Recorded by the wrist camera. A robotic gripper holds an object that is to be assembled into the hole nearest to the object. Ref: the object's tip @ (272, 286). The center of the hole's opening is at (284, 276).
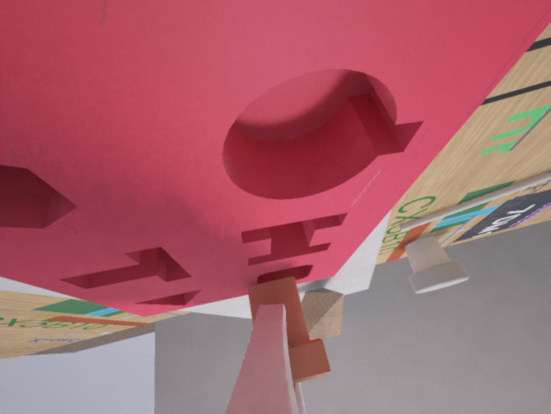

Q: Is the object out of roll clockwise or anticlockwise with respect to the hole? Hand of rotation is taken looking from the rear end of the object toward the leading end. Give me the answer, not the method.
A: Anticlockwise
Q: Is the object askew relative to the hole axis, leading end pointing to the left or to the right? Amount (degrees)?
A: 0 degrees
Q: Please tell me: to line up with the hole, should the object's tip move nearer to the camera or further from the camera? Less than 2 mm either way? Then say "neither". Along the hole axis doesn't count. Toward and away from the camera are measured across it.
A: Nearer
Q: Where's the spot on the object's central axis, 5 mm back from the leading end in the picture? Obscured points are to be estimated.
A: (275, 297)
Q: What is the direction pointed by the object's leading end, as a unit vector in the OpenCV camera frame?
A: [-0.21, -0.86, 0.46]
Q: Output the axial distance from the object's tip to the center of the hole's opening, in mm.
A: 1.9
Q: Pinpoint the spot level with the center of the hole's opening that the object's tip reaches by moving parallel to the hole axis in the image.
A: (272, 282)
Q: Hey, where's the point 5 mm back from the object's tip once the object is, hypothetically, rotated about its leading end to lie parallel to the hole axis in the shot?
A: (275, 297)
